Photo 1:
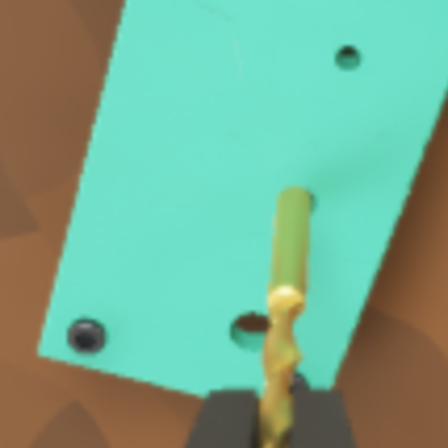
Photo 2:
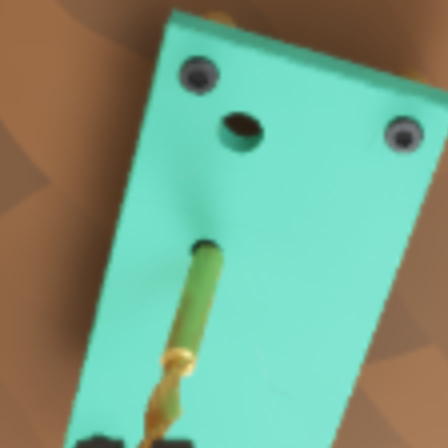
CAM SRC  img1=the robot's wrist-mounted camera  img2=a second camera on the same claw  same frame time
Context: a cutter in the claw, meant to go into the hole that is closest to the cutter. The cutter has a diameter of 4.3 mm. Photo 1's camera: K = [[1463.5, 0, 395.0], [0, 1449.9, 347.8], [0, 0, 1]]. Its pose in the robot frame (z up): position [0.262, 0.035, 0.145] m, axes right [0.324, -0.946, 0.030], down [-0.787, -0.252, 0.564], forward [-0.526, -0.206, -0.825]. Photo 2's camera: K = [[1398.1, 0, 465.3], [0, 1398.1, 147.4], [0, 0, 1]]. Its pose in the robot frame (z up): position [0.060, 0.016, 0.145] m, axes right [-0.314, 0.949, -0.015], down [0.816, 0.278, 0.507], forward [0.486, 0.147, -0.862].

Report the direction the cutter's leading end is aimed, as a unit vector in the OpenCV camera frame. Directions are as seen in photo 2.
[0.00, -0.49, 0.87]

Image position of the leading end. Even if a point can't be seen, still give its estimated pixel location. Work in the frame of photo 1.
(294, 199)

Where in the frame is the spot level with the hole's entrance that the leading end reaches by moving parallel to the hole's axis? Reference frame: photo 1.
(294, 198)

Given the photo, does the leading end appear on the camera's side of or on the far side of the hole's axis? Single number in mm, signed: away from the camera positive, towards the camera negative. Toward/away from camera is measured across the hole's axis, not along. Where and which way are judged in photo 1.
-0.6

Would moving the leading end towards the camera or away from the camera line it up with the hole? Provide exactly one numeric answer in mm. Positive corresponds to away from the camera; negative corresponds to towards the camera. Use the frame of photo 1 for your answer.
0.6

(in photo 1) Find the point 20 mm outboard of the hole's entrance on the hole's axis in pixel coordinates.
(293, 288)

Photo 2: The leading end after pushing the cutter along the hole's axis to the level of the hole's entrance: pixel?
(209, 256)

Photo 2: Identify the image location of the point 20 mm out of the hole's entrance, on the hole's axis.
(178, 342)

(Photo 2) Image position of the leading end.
(209, 256)

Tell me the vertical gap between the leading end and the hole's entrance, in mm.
0.2 mm

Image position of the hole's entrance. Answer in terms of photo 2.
(205, 252)

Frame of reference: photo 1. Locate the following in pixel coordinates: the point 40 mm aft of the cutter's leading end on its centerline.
(279, 394)

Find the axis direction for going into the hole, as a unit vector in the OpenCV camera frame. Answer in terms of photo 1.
[-0.03, -0.56, 0.83]

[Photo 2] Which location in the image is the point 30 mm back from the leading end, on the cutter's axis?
(168, 396)

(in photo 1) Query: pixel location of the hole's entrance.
(298, 203)
